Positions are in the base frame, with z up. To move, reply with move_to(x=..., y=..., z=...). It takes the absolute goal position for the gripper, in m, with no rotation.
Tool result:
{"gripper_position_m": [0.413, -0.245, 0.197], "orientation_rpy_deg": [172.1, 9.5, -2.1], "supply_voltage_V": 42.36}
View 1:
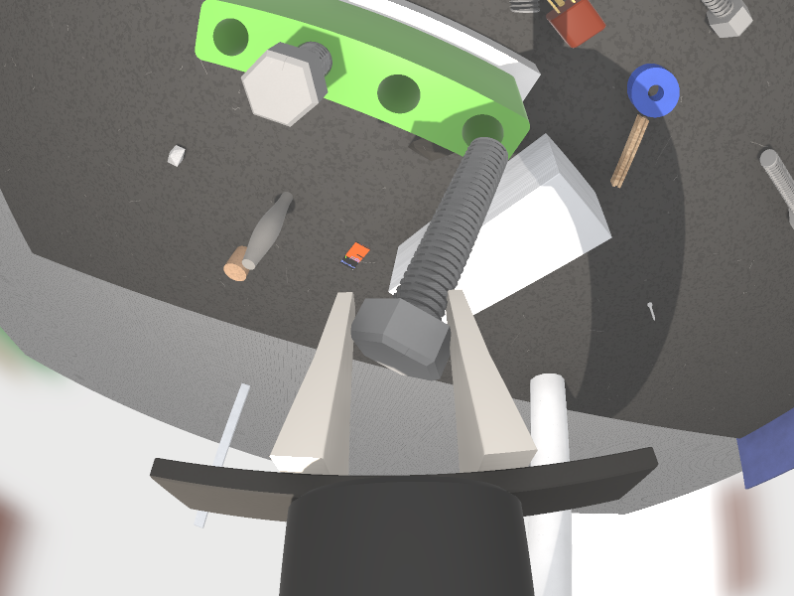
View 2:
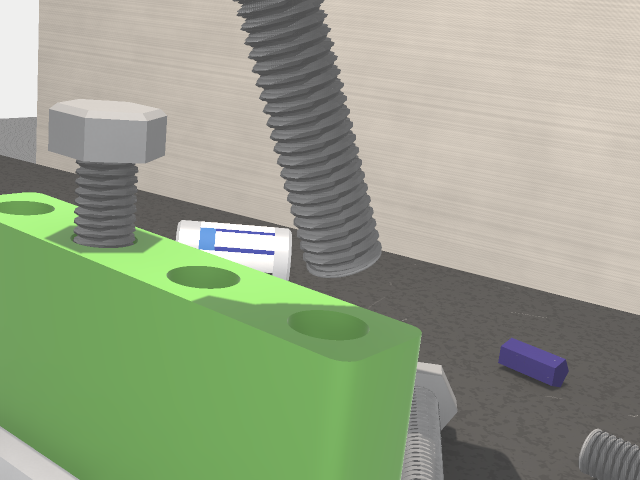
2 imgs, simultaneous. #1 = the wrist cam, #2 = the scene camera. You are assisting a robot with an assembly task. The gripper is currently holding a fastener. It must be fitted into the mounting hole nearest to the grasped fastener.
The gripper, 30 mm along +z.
move_to(x=0.413, y=-0.245, z=0.227)

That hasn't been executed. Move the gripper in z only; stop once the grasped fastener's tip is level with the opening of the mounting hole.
move_to(x=0.413, y=-0.245, z=0.179)
